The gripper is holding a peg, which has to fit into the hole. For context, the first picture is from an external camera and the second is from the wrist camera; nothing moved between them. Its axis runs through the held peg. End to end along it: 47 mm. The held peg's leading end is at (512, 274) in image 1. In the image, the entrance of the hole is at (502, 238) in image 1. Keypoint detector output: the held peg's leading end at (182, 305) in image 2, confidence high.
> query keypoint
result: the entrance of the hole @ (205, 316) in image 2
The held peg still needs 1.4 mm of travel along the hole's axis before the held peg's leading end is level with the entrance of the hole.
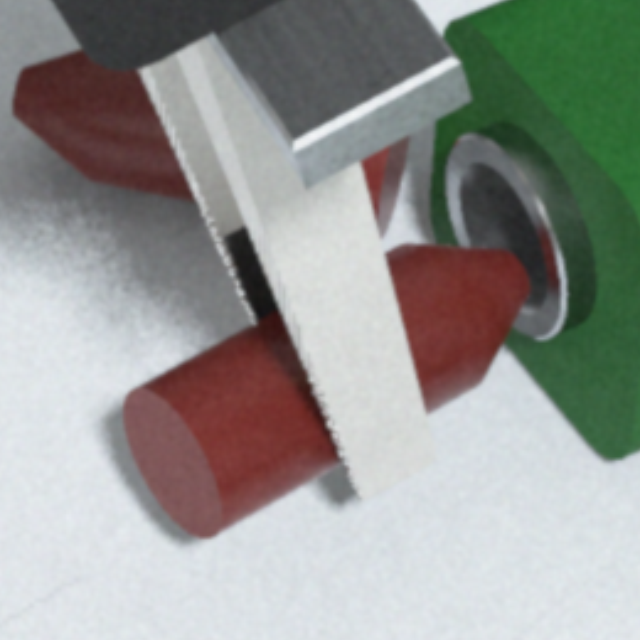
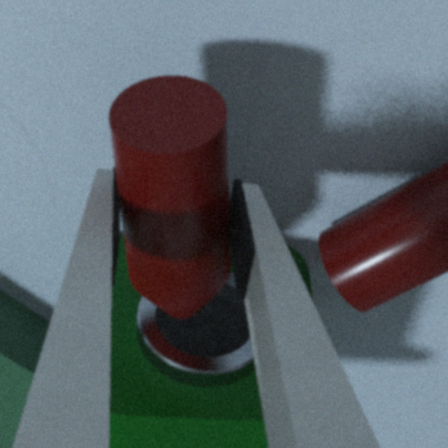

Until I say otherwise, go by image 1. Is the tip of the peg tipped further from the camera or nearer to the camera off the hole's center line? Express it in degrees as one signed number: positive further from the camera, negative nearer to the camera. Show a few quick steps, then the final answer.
Tip at (512, 274)
30 mm back along its center line: (300, 392)
If it were straight, that would be at (283, 373)
The difference has a component of 6.8 px nearer to the camera
At about 3.24 px/mm, that's 6.8 / 3.24 = 2.1 mm
Its back end leans asin(2.1 / 30) = 4° that way, so its tip points further from the camera
So: +4
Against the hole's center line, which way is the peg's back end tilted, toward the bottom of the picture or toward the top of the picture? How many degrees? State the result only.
5° down
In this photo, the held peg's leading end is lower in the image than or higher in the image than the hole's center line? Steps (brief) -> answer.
Tip at (512, 274), hole at (502, 238)
Gap along the axis ≈ 1.4 mm
Pushed straight in, it lands at (522, 270)
Its miss has a component of 37.0 px toward the bottom of the picture
Scale that way ≈ 8.82 px/mm
Offset = 37.0 / 8.82 = 4.2 mm
So: lower
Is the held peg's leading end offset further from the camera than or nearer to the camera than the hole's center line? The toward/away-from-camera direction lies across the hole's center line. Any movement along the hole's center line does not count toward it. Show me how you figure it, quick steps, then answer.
Image 1: tip at (512, 274), hole at (502, 238)
Image 2: tip at (182, 305), hole at (205, 316)
Let g be the gap along the axis, d the offset away from image 1's camera, and s the offset downward in image 1
s ≈ 4.2 mm
In image 1 it looks 0.6 mm out along the axis: 0.91 g + 0.41 d = 0.6
In image 2 it looks -4.4 mm across the axis (right is positive): 0.5 d - 0.87 s = -4.4
Solving: g = 1.3 mm, d = -1.5 mm
So: nearer
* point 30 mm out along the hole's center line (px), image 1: (274, 335)
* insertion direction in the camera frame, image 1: [0.84, -0.33, 0.44]
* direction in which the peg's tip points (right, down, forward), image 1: [0.77, -0.39, 0.50]
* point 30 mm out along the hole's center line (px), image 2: (219, 203)
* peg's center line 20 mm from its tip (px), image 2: (176, 232)
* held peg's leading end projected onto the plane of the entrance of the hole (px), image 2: (181, 309)
